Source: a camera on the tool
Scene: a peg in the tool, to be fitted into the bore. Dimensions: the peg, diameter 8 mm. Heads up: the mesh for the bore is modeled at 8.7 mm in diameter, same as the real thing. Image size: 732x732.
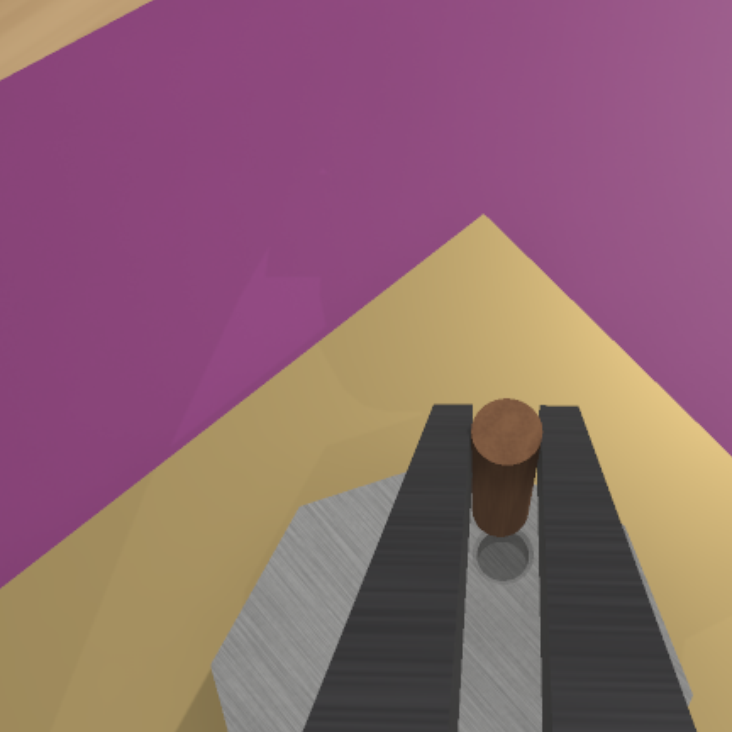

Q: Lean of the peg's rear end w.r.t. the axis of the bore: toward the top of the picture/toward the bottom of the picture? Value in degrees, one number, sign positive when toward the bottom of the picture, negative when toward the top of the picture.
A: 0

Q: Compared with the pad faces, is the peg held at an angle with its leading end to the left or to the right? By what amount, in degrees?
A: left, 1 deg
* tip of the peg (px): [500, 509]
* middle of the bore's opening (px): [503, 554]
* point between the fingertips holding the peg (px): [505, 432]
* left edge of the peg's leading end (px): [472, 509]
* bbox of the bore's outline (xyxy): [476, 529, 529, 579]
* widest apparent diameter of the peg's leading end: 56 px
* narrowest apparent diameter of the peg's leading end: 54 px
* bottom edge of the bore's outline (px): [503, 580]
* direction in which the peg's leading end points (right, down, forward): [0.01, 0.30, 0.96]

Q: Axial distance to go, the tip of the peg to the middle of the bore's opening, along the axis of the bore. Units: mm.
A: Hard to tell from nearly end-on: probably 16 to 34 mm. A side view would settle it.
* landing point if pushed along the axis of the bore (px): [496, 554]
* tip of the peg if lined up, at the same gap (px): [507, 509]
